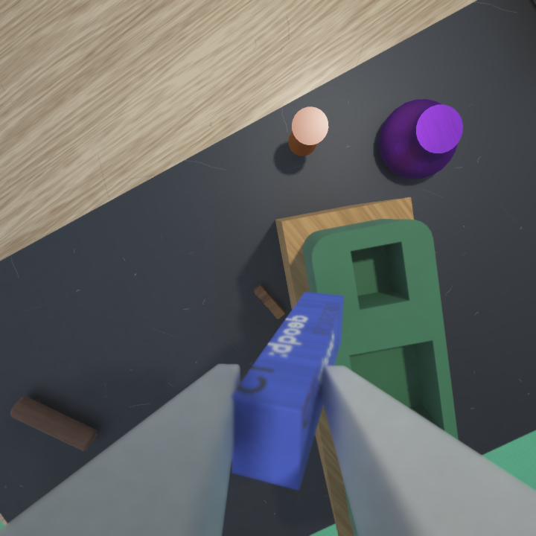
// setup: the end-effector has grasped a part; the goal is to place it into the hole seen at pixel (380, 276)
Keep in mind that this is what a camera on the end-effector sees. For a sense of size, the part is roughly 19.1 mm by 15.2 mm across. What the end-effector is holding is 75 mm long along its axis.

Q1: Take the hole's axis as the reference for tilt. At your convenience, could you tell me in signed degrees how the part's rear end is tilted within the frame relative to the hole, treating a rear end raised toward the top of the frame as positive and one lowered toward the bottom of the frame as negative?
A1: -6°

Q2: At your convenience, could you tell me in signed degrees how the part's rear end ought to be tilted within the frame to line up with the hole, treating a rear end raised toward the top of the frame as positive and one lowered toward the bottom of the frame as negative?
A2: +6°

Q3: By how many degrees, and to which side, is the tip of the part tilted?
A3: 18° to the right

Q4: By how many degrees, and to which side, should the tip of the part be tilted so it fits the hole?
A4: 18° to the left

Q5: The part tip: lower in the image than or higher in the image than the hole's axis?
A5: Lower

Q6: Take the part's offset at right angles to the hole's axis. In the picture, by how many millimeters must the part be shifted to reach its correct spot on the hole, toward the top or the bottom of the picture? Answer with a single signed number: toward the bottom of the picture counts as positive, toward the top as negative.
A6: -15 mm

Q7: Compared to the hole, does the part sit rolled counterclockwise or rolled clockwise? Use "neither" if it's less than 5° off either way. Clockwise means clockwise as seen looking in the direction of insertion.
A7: Clockwise

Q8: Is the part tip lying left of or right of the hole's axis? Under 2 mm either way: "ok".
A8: Left

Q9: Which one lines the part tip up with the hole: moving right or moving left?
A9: Right

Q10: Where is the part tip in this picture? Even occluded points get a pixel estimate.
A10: (323, 316)

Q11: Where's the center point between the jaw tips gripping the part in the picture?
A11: (280, 380)

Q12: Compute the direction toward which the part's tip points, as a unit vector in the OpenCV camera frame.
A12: [0.30, -0.24, 0.92]

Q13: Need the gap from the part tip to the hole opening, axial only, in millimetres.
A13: 7

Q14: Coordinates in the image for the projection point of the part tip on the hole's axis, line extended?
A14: (386, 279)

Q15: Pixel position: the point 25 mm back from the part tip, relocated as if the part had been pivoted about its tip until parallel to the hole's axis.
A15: (334, 336)

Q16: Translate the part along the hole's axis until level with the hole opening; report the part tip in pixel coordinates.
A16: (320, 311)

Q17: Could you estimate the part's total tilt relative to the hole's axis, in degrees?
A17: 19
